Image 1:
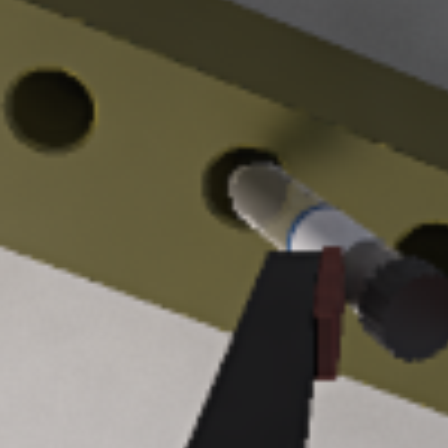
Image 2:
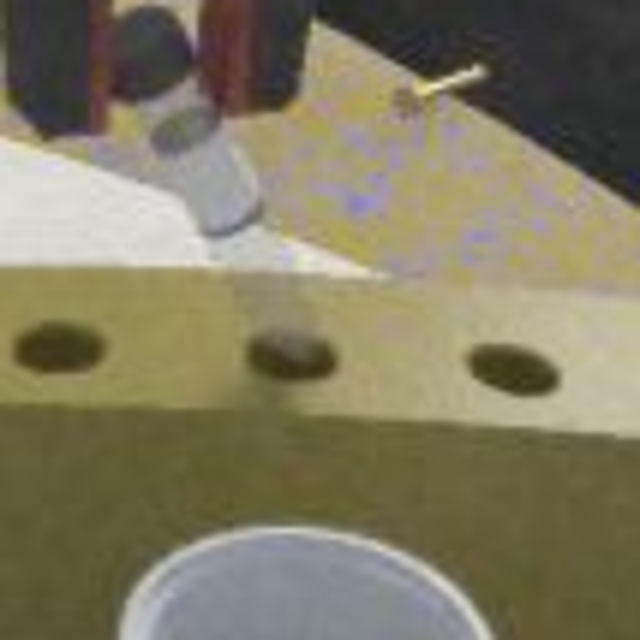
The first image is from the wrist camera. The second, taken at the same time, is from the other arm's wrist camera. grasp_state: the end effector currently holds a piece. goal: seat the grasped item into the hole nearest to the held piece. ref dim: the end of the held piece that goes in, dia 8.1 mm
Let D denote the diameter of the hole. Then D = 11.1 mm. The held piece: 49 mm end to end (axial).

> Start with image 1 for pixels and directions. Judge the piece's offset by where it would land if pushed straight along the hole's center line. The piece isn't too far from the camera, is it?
No, it isn't.
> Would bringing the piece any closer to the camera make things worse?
Yes
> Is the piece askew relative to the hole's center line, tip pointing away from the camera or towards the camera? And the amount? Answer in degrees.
Away, 10°
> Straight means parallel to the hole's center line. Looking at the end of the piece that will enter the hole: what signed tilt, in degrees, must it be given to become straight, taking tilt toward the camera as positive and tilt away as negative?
10°
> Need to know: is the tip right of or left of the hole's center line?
Left
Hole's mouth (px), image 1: [247, 187]
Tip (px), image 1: [238, 175]
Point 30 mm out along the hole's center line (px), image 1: [219, 282]
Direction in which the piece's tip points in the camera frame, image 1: [-0.49, -0.31, 0.82]
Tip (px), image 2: [306, 357]
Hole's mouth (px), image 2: [290, 354]
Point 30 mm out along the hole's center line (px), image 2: [313, 126]
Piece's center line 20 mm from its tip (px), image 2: [244, 239]
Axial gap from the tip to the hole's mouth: 0.6 mm
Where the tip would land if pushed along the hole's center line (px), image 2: [305, 361]
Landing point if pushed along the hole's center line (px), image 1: [239, 173]
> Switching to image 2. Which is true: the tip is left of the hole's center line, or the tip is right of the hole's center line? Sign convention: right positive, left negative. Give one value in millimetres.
+1.9
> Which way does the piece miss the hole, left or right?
right
